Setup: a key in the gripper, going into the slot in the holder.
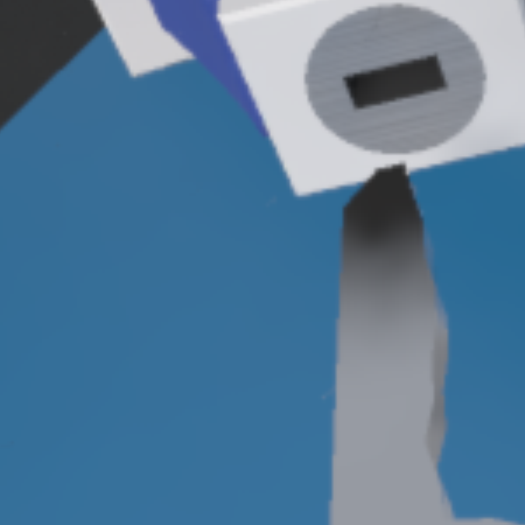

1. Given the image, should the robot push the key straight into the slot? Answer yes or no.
Yes. It's lined up and straight, so guide it straight in.
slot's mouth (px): (395, 82)
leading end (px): (396, 180)
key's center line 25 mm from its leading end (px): (394, 485)
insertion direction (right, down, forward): [0.00, -0.77, 0.64]
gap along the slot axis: 0.0102 m
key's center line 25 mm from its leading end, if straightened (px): (394, 486)
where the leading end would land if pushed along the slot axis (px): (397, 81)
